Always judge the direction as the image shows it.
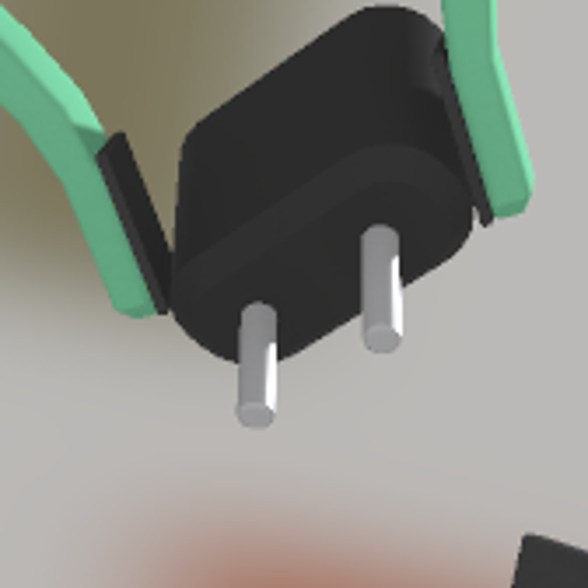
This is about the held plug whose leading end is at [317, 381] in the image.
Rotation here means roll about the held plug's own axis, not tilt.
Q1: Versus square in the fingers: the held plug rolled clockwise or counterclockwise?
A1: counterclockwise
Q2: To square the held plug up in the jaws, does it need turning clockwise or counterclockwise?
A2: clockwise
